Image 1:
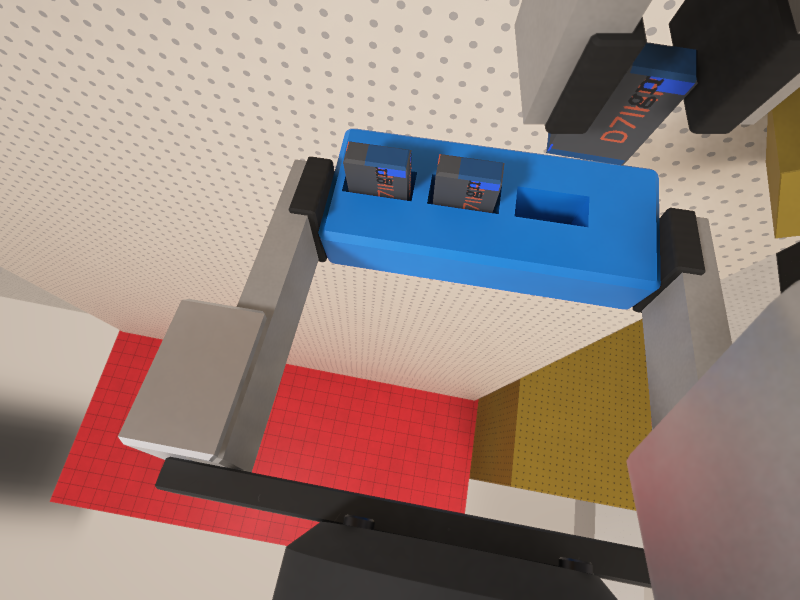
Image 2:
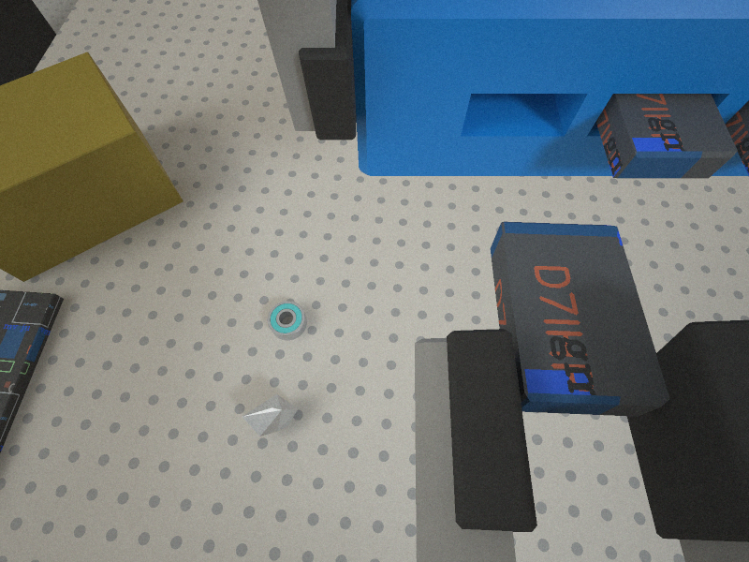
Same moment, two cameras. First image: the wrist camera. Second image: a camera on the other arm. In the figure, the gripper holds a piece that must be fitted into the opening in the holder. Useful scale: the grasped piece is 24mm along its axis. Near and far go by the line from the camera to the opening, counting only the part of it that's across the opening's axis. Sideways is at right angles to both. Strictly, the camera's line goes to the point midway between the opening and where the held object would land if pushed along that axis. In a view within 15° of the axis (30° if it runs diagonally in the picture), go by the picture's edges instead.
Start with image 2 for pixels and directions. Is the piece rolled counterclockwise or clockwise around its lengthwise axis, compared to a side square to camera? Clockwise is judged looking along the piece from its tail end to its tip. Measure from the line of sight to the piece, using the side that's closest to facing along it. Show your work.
Across its tip, its midline runs from (499, 232) to (599, 235)
Square to the camera, that would run from (499, 244) to (605, 221)
So it's rolled about 26° clockwise
=> Clockwise
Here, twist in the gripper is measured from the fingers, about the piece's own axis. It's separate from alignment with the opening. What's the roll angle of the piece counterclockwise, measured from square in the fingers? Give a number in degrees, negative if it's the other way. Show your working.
Across its tip, its midline runs from (499, 232) to (599, 235)
Square in the fingers, that would run from (498, 237) to (603, 229)
So it's rolled about 11° clockwise
=> -11
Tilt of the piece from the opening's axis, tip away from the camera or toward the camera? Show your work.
Tip at (549, 233)
20 mm back along its center line: (578, 370)
If it were straight, that would be at (578, 374)
The difference has a component of 3.3 px toward the camera
At about 1.75 px/mm, that's 3.3 / 1.75 = 1.9 mm
Its tail end leans asin(1.9 / 20) = 5° that way, so its tip points away from the camera
=> Away
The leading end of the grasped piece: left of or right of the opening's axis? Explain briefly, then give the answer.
Tip at (549, 233), opening at (520, 116)
Gap along the axis ≈ 23.2 mm
Pushed straight in, it lands at (525, 113)
Its miss has a component of 5.1 px right
Scale that way ≈ 6.59 px/mm
Offset = 5.1 / 6.59 = 0.8 mm
=> Right
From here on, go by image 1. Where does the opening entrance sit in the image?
(552, 206)
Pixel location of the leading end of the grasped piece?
(584, 148)
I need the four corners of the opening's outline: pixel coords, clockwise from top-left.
(517, 186), (589, 196), (588, 227), (514, 216)
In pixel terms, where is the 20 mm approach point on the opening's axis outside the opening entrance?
(581, 156)
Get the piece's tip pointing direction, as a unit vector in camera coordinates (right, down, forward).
[-0.01, 0.25, 0.97]
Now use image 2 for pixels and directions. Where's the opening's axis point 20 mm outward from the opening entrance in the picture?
(540, 217)
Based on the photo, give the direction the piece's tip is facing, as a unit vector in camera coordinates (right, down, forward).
[0.04, -0.86, 0.50]
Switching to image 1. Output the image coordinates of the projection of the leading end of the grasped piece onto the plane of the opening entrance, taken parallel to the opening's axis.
(549, 208)
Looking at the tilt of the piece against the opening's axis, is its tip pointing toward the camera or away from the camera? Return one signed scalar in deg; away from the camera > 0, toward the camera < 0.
4
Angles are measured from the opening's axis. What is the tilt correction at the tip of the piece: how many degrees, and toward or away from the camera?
4° toward the camera
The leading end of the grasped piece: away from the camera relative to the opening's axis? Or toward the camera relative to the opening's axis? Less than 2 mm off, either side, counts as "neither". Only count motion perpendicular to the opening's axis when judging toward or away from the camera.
neither
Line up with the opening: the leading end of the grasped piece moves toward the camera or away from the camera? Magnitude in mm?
Away, 0.8 mm
